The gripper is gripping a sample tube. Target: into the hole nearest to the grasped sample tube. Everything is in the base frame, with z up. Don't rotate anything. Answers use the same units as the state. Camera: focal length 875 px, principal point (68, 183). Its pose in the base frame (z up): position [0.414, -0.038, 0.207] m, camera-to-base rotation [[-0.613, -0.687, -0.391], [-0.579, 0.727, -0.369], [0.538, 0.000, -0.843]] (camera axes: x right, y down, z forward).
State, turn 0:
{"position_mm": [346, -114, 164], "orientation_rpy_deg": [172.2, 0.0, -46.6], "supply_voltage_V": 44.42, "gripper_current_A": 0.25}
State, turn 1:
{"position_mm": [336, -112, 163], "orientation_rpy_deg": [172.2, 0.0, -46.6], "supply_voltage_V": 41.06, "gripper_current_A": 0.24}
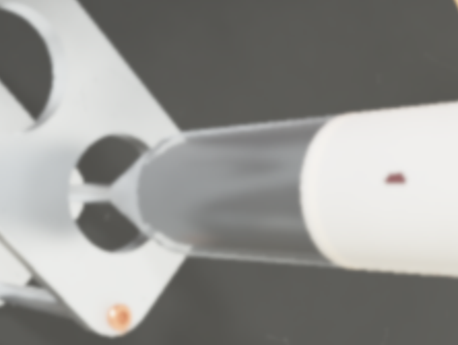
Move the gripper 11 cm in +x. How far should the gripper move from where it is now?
[110, 0, 0]

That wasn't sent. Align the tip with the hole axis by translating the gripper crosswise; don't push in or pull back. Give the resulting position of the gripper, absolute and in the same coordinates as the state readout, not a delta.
[336, -112, 163]

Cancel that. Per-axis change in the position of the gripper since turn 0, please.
[-10, 2, -1]
